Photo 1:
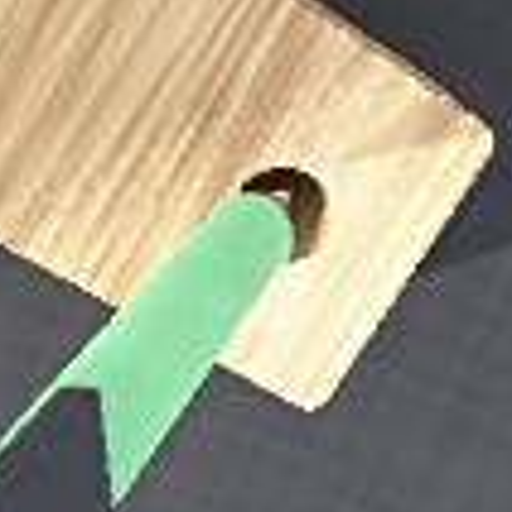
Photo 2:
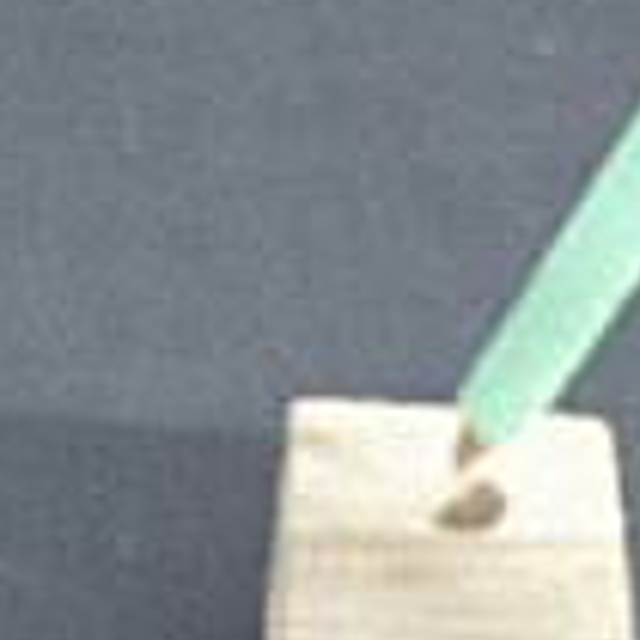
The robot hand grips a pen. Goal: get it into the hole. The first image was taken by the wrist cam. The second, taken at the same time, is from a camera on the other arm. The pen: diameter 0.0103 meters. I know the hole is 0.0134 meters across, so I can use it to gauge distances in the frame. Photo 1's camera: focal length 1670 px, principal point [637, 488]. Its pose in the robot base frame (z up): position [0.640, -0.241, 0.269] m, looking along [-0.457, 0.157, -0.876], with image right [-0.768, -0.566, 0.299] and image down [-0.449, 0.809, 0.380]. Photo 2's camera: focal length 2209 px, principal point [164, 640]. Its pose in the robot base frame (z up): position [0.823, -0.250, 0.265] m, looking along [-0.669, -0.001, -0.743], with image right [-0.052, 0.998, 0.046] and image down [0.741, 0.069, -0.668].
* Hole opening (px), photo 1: [284, 216]
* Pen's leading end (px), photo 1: [282, 194]
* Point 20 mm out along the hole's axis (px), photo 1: [303, 253]
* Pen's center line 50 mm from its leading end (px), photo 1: [184, 317]
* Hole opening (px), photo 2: [463, 498]
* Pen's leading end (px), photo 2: [447, 481]
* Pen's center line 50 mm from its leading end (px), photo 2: [588, 273]
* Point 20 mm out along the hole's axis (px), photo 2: [484, 395]
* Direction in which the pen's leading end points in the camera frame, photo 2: [-0.23, 0.45, 0.86]
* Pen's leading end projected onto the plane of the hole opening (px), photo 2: [441, 512]
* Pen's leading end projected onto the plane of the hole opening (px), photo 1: [277, 183]
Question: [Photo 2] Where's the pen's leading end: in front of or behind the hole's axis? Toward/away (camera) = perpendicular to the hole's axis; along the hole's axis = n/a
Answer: In front
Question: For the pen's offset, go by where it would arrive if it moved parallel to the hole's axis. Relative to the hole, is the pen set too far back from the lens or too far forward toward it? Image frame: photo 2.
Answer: Too far forward toward the lens, 3.7 mm.
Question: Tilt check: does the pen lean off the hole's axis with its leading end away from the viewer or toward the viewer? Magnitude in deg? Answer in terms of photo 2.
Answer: Away, 12°
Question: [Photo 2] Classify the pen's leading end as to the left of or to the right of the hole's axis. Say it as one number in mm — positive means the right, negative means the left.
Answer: -2.7
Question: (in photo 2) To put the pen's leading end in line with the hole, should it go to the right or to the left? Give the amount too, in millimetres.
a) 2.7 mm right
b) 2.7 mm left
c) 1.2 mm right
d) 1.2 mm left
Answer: a
